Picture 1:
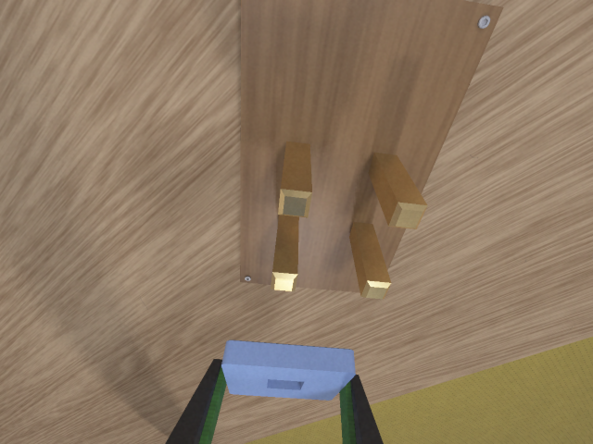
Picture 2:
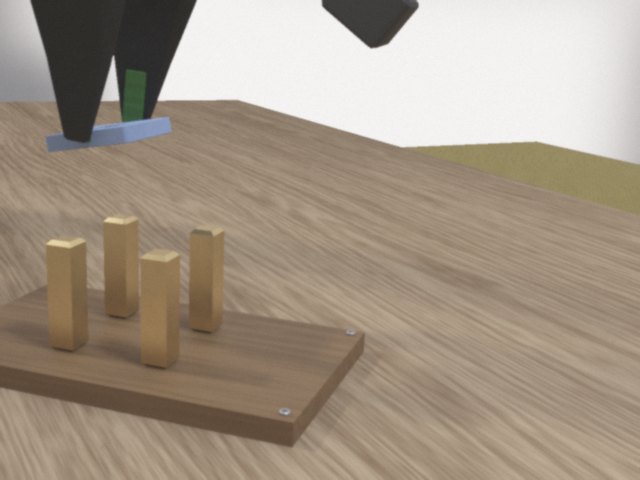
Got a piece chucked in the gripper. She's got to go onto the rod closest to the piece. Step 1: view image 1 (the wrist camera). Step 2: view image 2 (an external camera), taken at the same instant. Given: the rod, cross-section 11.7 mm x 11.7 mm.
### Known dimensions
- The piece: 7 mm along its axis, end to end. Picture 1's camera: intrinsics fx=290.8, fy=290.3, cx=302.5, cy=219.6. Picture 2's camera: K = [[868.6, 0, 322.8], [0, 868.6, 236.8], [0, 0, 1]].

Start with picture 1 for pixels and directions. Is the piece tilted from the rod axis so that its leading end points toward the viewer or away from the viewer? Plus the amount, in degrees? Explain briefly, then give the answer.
If it were straight, the piece would be seen about 63° from end-on
It's seen about 74° from end-on
Its tail end leans 74 - 63 = 11° away from the viewer, so its leading end points toward the viewer
Final answer: Toward, 11°

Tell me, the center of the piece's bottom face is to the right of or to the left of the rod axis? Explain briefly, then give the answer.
Leading end at x=286, y=363, rod at x=283, y=284
Gap along the axis ≈ 35.2 mm
Pushed straight on, it lands at x=289, y=288
Its miss has a component of 6.4 px to the right
Scale that way ≈ 2.15 px/mm
Offset = 6.4 / 2.15 = 3.0 mm
Final answer: Right

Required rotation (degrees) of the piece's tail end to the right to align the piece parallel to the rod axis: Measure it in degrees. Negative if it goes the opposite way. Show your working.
Leading end at x=286, y=363
10 mm back along its center line: x=284, y=394
If it were straight, that would be at x=284, y=392
The difference has a component of 0.5 px to the left
At about 2.89 px/mm, that's 0.5 / 2.89 = 0.2 mm
Its tail end leans asin(0.2 / 10) = 1° that way, so its leading end points to the right
Final answer: +1

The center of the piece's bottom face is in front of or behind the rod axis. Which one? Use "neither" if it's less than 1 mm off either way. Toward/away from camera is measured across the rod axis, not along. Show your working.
Picture 1: leading end at x=286, y=363, rod at x=283, y=284
Picture 2: leading end at x=111, y=142, rod at x=120, y=216
Let g be the gap along the axis, d the offset away from picture 1's camera, and s the offset to the right in picture 1
s ≈ 3.0 mm
In picture 1 it looks 28.5 mm out along the axis: 0.76 g + 0.65 d - 0.01 s = 28.5
In picture 2 it looks -3.7 mm across the axis (right is positive): -0.89 d - 0.46 s = -3.7
Solving: g = 35.3 mm, d = 2.6 mm
Final answer: Behind
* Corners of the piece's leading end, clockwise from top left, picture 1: x=225, y=339, x=355, y=348, x=330, y=381, x=233, y=374
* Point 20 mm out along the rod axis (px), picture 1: x=281, y=322
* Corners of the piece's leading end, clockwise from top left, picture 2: x=46, y=152, x=97, y=141, x=173, y=132, x=128, y=143
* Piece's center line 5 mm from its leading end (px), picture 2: x=109, y=131
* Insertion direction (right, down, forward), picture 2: [-0.05, 0.96, 0.26]
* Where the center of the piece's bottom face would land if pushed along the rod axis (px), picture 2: x=112, y=217

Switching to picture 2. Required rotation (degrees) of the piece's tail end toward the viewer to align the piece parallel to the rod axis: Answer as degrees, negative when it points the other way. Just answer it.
+6
